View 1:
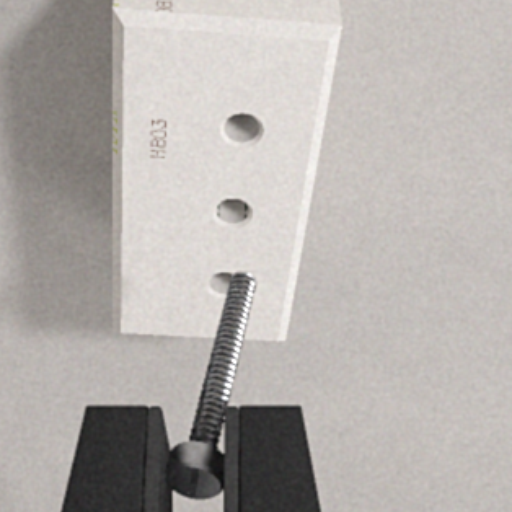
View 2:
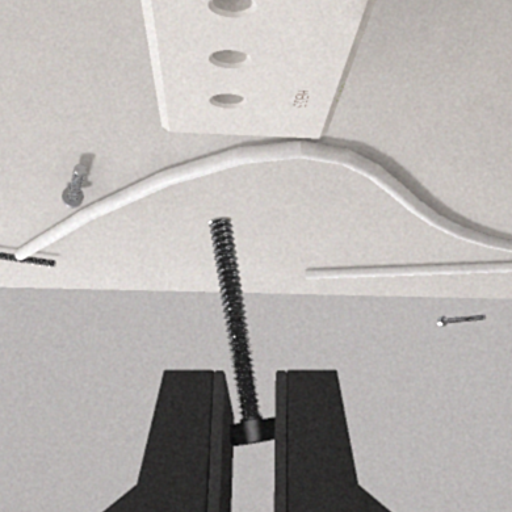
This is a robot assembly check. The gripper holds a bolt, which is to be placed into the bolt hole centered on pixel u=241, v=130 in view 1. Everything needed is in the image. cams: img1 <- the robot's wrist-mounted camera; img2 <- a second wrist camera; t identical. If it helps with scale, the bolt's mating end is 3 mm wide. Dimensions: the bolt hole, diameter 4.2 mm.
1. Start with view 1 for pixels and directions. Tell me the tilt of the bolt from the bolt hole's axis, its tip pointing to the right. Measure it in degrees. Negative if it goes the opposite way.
10
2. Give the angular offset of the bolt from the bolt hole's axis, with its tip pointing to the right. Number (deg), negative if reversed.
10
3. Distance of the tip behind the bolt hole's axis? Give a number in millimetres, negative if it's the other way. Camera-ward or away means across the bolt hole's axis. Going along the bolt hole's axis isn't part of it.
7
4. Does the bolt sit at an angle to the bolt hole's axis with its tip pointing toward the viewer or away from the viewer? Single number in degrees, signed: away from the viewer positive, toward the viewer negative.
2
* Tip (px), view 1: [243, 279]
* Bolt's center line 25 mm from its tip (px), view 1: [198, 461]
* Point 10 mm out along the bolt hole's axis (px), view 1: [242, 186]
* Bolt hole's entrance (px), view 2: [228, 101]
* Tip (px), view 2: [219, 219]
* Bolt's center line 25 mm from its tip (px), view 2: [251, 421]
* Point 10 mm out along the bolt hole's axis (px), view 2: [226, 172]
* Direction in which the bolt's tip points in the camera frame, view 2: [-0.16, -0.98, 0.13]
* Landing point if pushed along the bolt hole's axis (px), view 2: [223, 81]
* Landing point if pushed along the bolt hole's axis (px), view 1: [242, 173]
